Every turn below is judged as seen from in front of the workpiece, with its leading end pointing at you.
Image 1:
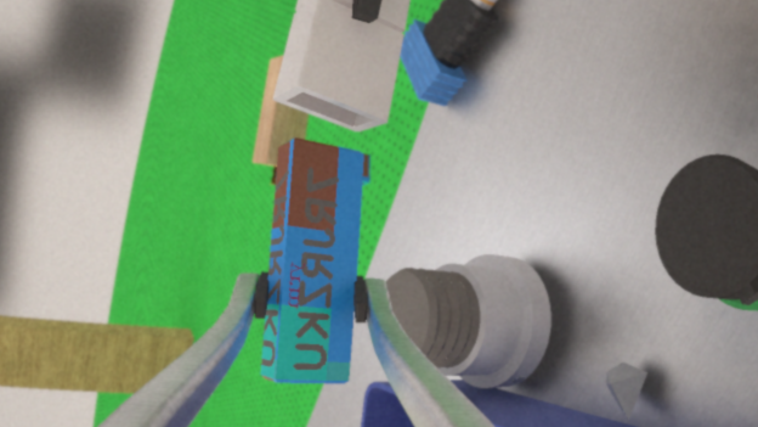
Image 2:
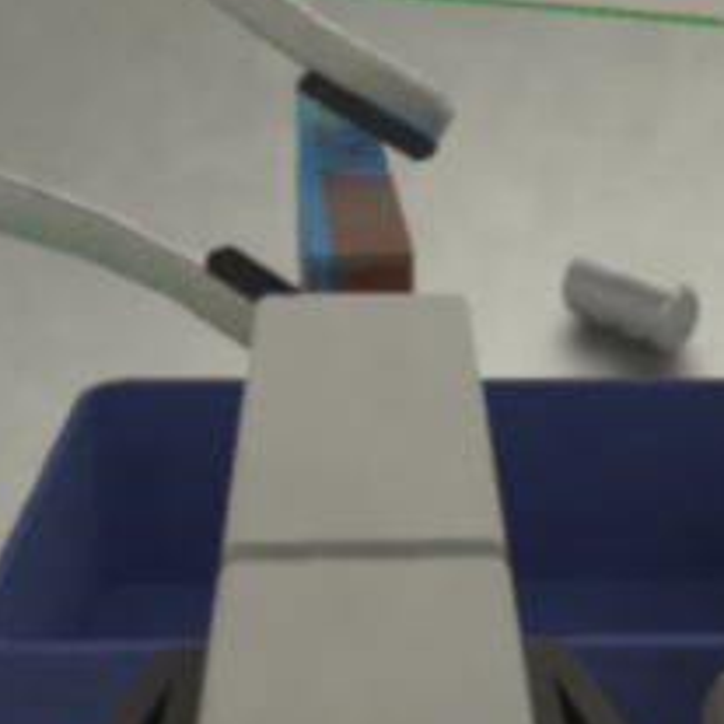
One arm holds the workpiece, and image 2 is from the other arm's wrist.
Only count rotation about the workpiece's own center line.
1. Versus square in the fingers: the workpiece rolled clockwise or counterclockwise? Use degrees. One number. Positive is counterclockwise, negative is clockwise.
27
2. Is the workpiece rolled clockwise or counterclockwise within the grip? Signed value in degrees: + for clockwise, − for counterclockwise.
-27
